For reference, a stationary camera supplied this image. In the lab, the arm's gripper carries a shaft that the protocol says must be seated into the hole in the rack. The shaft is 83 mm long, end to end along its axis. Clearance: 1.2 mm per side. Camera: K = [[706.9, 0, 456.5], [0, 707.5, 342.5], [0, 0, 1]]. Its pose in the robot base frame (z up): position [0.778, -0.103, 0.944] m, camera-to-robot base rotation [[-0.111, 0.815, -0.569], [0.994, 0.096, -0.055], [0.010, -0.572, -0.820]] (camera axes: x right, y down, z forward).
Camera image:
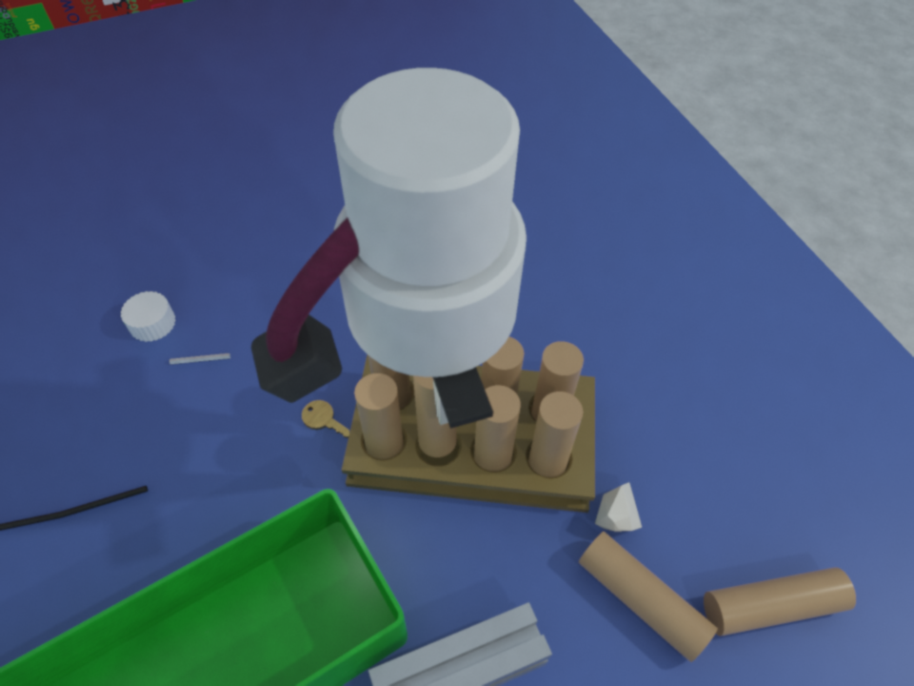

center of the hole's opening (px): [438, 445]
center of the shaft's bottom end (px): [437, 440]
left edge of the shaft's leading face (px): [418, 440]
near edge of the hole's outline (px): [438, 464]
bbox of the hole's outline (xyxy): [417, 426, 459, 464]
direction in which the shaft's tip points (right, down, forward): [-0.01, 0.59, 0.81]
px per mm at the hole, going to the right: 1.5
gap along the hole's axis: 2 mm
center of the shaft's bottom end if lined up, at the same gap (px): [438, 443]
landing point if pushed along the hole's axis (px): [437, 441]
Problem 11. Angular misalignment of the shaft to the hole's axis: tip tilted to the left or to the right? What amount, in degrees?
0°
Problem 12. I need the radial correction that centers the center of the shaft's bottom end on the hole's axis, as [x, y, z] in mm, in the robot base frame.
[2.6, 0.9, 0.0]
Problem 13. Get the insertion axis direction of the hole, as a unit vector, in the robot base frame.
[0.00, 0.00, -1.00]
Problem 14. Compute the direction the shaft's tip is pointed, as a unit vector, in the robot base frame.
[0.02, 0.01, -1.00]
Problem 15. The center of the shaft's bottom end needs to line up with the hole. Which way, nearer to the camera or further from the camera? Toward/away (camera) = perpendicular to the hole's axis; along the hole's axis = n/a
nearer
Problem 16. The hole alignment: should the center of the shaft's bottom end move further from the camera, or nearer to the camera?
nearer
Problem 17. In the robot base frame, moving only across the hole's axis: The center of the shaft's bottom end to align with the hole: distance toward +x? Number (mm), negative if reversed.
3
